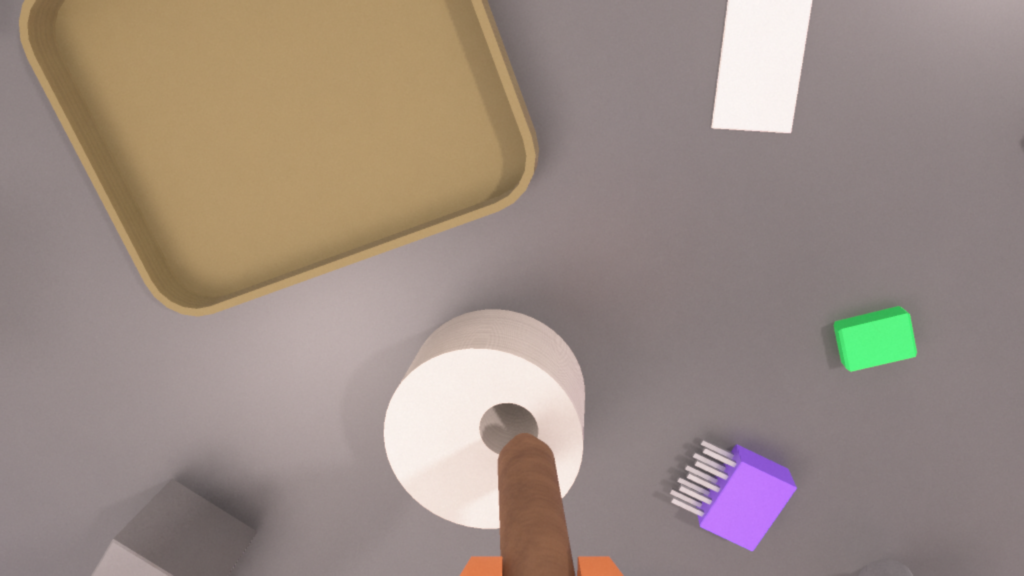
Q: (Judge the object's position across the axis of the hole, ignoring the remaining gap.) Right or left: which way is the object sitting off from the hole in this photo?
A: right
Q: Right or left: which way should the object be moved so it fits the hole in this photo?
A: left
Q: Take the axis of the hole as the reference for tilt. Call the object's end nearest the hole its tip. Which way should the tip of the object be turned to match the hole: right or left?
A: Right
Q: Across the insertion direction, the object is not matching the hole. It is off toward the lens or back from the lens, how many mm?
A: Back from the lens, 3.6 mm.
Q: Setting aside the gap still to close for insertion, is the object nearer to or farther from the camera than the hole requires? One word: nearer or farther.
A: farther
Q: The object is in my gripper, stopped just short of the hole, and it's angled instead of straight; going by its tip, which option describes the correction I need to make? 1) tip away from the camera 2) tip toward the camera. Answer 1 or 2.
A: 2
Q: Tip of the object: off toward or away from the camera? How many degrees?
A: Away, 2°
